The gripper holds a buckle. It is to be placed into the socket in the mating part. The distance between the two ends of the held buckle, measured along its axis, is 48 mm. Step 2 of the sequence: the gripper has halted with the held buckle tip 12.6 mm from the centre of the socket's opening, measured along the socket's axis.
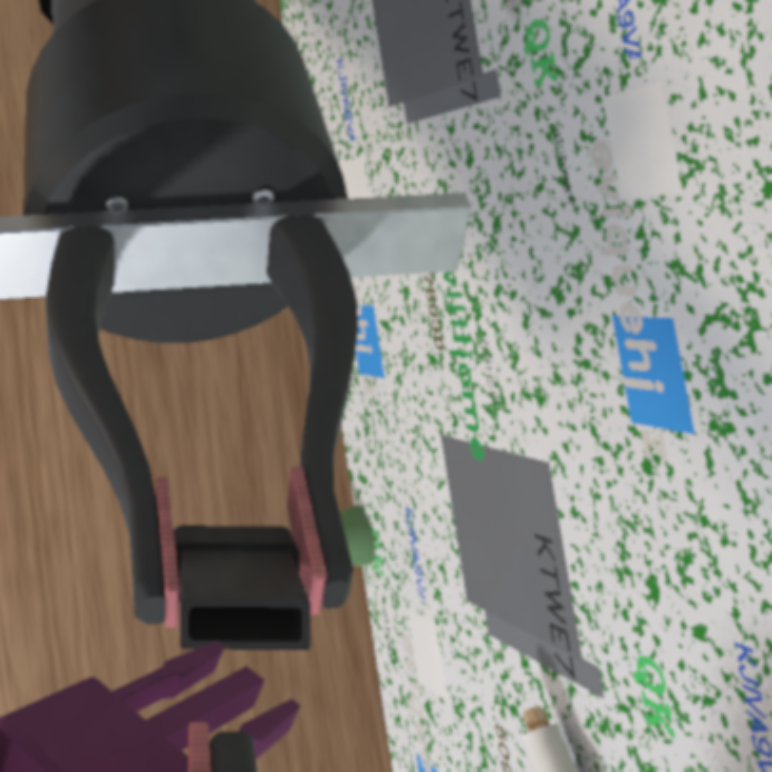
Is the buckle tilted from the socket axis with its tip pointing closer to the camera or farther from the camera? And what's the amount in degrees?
farther, 10°
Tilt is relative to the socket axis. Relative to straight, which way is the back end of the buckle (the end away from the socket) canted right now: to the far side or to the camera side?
Camera side
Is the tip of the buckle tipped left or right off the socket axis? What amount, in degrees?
right, 31°
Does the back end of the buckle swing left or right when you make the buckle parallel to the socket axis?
right
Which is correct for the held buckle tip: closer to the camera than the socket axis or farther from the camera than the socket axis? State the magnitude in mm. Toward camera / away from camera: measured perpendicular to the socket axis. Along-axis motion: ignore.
farther, 4.5 mm
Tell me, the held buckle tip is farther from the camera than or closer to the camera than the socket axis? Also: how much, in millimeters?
farther, 4.5 mm
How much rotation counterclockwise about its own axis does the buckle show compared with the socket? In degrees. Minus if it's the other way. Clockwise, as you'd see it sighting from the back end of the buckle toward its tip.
-24
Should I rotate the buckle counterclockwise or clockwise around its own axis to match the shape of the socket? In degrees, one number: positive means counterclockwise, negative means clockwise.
24
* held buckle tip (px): (251, 685)
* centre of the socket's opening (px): (245, 624)
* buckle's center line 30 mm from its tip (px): (135, 751)
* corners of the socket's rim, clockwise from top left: (188, 606), (302, 607), (302, 642), (188, 640)
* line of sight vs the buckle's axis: 32°
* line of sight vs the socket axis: 17°
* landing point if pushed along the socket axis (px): (246, 655)
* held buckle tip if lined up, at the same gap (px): (250, 651)
